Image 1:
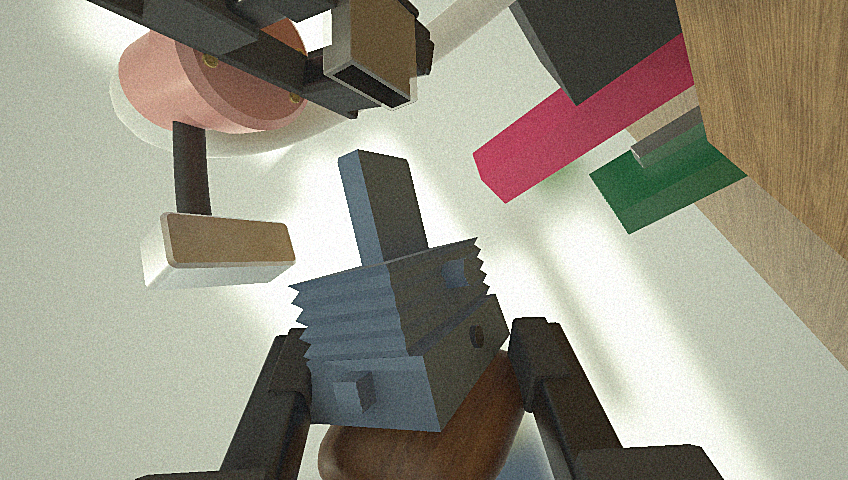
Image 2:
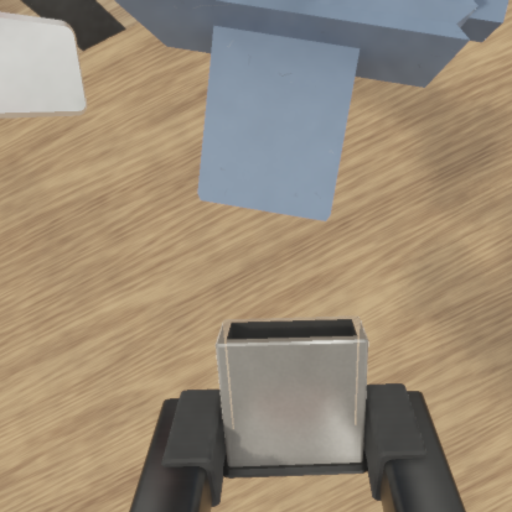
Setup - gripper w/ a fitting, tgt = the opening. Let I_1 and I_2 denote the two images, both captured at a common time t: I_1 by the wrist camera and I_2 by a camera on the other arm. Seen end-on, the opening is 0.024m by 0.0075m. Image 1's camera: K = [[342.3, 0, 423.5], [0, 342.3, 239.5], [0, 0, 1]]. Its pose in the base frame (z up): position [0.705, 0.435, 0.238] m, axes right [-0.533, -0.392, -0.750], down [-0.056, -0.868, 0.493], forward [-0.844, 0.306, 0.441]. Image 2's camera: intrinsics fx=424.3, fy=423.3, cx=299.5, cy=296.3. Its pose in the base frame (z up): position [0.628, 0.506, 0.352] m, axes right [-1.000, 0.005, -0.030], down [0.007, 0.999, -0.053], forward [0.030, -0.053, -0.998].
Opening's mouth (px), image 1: (374, 89)
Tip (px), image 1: (375, 158)
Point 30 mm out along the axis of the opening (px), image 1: (377, 192)
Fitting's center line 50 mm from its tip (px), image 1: (419, 342)
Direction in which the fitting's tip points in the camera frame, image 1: [-0.23, -0.97, 0.01]
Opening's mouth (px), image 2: (291, 328)
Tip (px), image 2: (265, 209)
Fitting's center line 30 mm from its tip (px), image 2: (291, 22)
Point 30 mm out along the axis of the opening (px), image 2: (287, 165)
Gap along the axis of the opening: 22 mm
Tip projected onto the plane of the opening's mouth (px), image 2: (270, 322)
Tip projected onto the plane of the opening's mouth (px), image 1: (372, 78)
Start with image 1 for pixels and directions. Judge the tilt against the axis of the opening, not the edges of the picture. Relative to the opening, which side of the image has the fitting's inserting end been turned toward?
Left
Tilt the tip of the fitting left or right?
Right
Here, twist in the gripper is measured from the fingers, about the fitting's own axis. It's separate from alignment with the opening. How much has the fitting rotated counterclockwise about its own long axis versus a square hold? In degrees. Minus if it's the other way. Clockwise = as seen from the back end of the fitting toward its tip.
30
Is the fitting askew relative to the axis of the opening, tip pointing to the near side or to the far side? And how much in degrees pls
Near side, 3°
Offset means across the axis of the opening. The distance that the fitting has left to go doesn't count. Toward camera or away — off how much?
5 mm toward the camera.
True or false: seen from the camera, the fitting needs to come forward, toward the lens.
False
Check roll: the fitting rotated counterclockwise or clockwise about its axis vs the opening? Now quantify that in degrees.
Clockwise, 6°
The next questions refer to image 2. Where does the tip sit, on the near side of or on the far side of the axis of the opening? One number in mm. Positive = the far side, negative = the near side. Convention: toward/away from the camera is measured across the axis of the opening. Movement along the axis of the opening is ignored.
3
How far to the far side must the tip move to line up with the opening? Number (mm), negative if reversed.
-3
